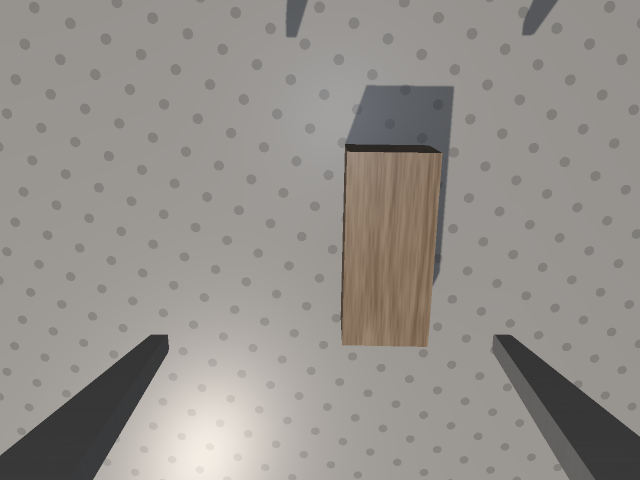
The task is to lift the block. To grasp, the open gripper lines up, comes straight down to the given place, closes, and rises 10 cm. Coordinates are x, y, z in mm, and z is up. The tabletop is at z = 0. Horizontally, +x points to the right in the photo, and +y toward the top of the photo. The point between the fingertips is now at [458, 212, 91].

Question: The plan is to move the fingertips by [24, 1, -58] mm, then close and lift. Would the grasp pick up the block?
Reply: No

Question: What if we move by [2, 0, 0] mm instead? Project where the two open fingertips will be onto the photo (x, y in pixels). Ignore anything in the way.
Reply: [175, 341] and [499, 341]

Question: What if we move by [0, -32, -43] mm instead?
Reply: [211, 369] and [445, 369]

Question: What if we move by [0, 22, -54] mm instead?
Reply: [210, 205] and [449, 204]
